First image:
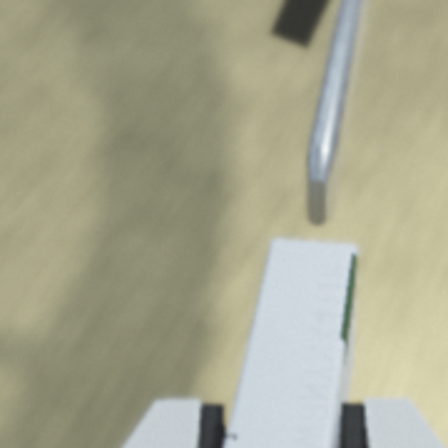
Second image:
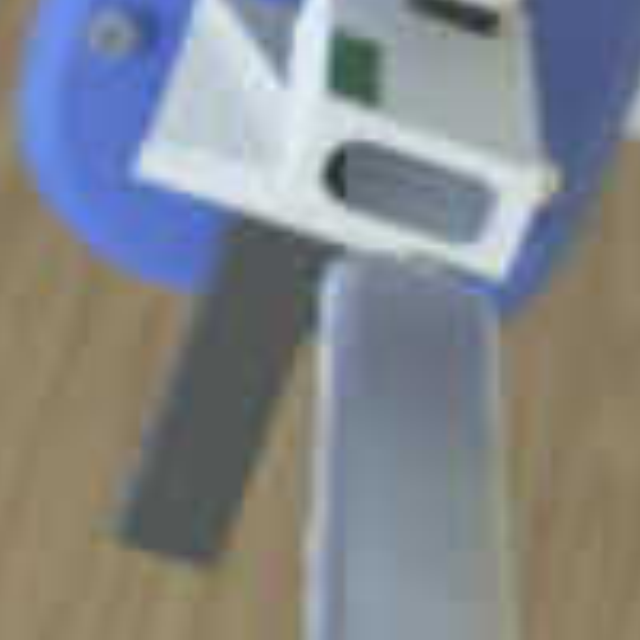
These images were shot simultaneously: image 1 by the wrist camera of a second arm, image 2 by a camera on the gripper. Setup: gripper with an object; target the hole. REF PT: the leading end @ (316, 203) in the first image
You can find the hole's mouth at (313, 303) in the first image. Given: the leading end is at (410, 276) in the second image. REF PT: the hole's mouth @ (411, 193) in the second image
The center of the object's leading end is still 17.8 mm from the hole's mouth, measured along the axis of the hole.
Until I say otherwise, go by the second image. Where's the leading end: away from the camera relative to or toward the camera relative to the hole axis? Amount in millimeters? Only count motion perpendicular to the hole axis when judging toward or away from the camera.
1.7 mm toward
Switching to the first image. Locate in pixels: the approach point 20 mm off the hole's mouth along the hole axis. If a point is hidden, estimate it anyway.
(331, 199)
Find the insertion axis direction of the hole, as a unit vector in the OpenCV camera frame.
[-0.12, 0.61, -0.78]
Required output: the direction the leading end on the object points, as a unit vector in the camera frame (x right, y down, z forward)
[-0.12, 0.61, -0.78]
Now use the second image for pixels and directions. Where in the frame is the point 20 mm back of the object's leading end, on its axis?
(411, 416)
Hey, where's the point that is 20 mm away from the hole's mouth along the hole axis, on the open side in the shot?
(412, 313)
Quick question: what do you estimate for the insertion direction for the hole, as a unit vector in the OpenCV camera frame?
[-0.01, -0.58, 0.81]
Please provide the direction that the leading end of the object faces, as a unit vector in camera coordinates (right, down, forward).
[-0.01, -0.58, 0.81]
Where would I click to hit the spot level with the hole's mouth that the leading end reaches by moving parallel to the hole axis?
(409, 171)
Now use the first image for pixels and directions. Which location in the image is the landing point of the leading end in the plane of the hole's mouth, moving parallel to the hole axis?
(299, 297)
